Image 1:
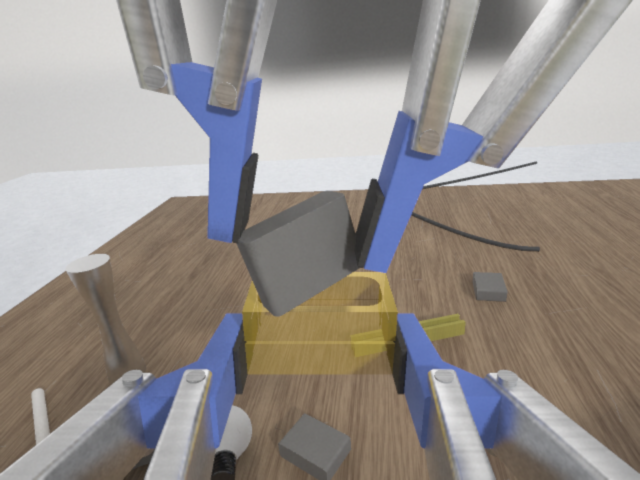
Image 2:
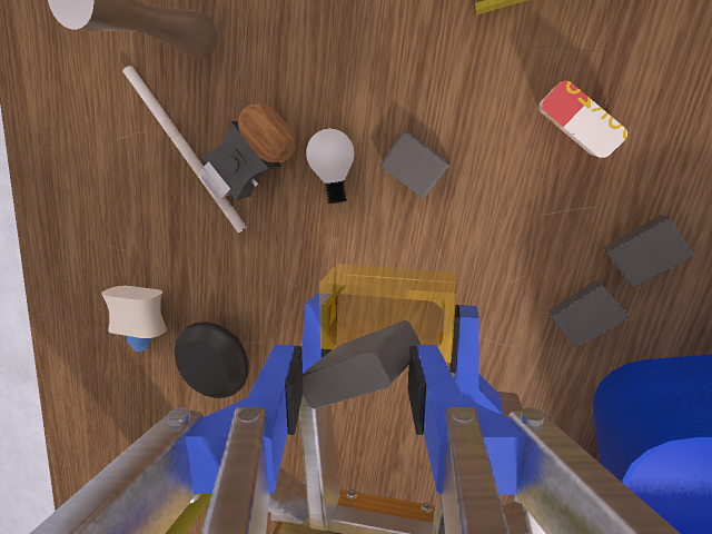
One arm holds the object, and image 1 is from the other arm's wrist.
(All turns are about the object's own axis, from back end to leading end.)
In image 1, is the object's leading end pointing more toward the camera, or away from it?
away
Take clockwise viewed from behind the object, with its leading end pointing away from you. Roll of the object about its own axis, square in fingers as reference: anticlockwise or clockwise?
anticlockwise
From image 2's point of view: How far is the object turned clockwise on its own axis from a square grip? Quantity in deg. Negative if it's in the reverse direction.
-32
